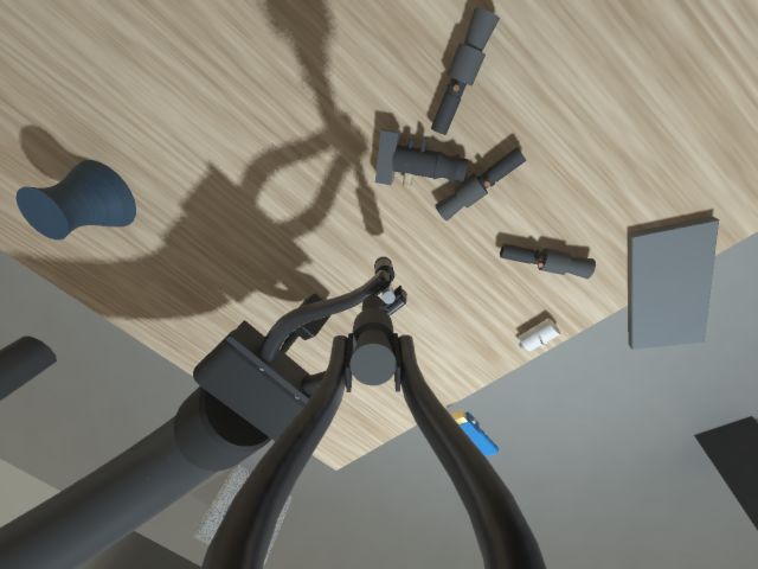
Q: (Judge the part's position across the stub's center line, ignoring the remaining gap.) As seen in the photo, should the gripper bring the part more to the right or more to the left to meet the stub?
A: It should bring it more to the right.
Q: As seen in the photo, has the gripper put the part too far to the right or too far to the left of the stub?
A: It has put it too far to the left.
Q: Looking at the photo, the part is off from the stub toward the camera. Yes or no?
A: No
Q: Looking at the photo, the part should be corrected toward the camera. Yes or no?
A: Yes
